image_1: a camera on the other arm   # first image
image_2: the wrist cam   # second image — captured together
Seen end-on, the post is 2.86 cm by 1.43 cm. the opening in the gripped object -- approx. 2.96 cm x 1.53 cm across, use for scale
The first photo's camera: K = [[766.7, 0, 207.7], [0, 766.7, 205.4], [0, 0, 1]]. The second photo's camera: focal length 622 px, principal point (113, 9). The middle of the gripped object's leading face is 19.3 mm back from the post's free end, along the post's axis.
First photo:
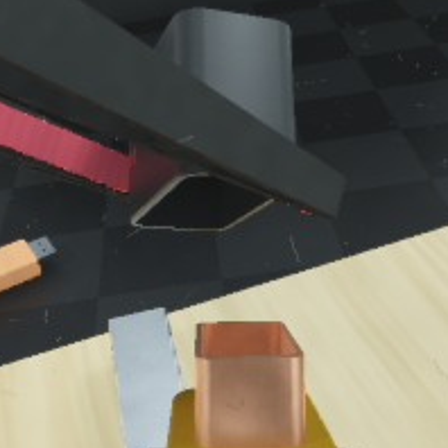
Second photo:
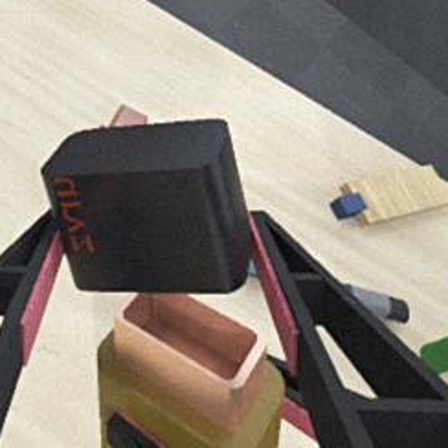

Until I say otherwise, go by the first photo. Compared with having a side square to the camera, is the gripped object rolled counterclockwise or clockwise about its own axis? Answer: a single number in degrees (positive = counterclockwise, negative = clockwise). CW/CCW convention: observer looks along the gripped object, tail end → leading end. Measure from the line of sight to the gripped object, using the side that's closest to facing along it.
+20
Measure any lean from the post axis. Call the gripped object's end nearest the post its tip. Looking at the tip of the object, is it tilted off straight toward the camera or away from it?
Toward
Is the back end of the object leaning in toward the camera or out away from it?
away
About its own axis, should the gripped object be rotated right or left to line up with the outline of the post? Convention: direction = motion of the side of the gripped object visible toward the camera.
left
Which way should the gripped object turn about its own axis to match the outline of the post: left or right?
left
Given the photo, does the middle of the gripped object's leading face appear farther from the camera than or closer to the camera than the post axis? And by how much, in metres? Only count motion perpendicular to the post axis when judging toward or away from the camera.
farther, 0.0024 m
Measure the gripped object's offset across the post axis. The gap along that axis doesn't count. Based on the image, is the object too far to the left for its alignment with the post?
Yes
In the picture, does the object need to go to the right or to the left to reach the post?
It needs to go to the right.
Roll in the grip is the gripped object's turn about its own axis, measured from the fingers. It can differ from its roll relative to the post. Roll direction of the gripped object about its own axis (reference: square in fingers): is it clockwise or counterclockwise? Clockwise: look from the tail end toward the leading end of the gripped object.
clockwise
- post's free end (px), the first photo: (244, 337)
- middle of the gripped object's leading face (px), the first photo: (206, 206)
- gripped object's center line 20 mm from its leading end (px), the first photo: (204, 82)
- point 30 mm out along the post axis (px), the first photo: (240, 132)
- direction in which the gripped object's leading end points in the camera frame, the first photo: [0.02, 0.97, -0.26]
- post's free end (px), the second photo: (188, 325)
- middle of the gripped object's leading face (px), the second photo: (163, 260)
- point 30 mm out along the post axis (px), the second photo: (191, 203)
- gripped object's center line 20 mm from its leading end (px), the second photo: (138, 163)
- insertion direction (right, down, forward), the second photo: [0.03, 0.92, 0.38]
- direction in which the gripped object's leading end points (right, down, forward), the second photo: [0.24, 0.95, 0.21]
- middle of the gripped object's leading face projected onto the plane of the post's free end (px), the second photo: (163, 336)
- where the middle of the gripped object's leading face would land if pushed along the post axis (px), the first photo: (208, 335)
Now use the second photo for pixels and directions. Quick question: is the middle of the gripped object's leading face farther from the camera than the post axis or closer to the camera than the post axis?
closer
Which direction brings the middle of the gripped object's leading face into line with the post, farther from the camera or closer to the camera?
farther
